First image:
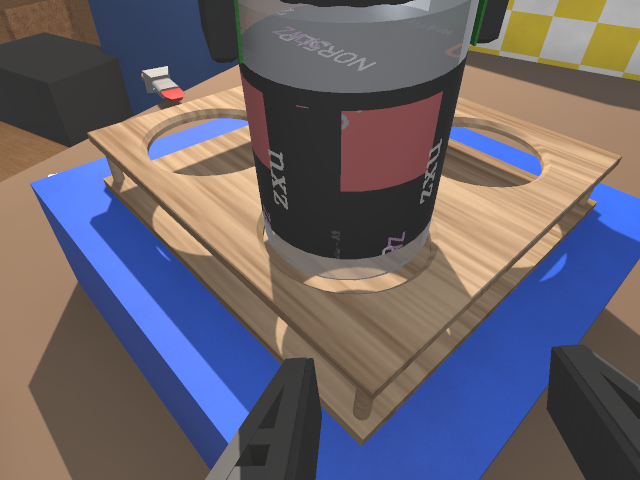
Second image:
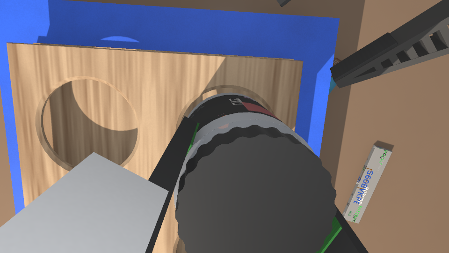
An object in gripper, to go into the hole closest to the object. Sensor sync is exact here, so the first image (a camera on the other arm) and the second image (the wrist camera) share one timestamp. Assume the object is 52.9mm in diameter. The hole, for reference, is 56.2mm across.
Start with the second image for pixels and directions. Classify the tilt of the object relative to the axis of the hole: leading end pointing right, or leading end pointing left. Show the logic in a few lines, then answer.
Leading end at (228,138)
50 mm back along its center line: (241,170)
If it were straight, that would be at (229,172)
The difference has a component of 11.4 px right
At about 2.4 px/mm, that's 11.4 / 2.4 = 4.8 mm
Its tail end leans asin(4.8 / 50) = 6° that way, so its leading end points left
Final answer: left

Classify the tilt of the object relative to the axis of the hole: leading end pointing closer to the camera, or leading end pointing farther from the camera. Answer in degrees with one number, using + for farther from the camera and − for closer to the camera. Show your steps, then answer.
Leading end at (228,138)
50 mm back along its center line: (241,170)
If it were straight, that would be at (229,172)
The difference has a component of 1.3 px closer to the camera
At about 2.24 px/mm, that's 1.3 / 2.24 = 0.6 mm
Its tail end leans asin(0.6 / 50) = 1° that way, so its leading end points farther from the camera
Final answer: 1
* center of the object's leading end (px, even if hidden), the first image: (345,221)
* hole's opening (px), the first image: (347,226)
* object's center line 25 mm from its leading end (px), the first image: (347,158)
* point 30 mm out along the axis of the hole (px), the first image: (354,146)
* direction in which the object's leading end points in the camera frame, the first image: [0.03, 0.70, 0.71]
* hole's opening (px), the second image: (227,136)
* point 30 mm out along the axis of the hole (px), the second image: (227,154)
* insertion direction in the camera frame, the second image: [0.00, -0.25, 0.97]
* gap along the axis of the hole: 2.5 mm
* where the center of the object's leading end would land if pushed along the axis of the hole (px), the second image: (228,136)
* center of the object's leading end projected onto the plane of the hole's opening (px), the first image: (345,227)

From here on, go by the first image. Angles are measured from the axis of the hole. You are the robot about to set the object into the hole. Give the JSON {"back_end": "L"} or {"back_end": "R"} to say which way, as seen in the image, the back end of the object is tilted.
{"back_end": "L"}

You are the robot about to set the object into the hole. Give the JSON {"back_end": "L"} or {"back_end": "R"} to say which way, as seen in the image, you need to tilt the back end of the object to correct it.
{"back_end": "R"}
